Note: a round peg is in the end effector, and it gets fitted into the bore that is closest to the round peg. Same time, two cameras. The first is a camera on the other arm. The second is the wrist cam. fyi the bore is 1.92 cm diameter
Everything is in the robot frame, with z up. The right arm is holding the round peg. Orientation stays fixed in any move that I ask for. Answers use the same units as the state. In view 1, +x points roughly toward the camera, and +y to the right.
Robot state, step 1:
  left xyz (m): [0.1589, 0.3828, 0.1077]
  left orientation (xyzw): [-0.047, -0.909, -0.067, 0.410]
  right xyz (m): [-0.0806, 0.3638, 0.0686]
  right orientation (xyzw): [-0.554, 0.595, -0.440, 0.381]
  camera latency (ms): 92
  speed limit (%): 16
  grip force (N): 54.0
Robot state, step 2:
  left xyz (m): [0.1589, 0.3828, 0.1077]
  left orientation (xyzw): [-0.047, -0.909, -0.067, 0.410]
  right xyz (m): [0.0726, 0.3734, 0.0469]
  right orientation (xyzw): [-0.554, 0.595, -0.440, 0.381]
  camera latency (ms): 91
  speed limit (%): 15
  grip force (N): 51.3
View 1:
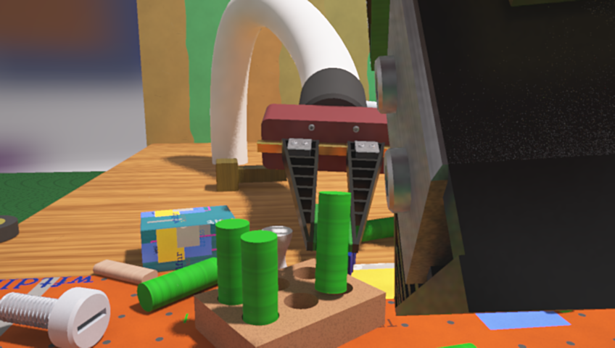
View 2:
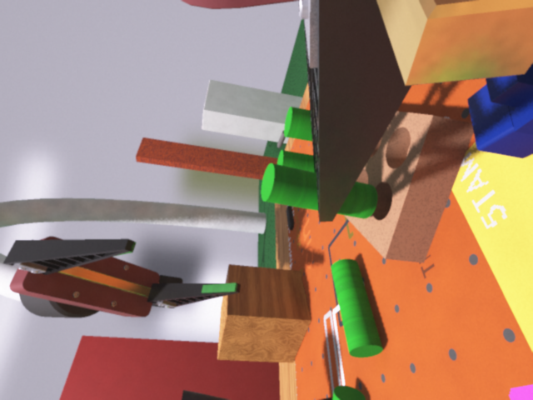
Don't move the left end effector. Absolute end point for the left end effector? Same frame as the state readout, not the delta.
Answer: [0.1589, 0.3828, 0.1077]
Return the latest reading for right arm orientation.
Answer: [-0.554, 0.595, -0.440, 0.381]
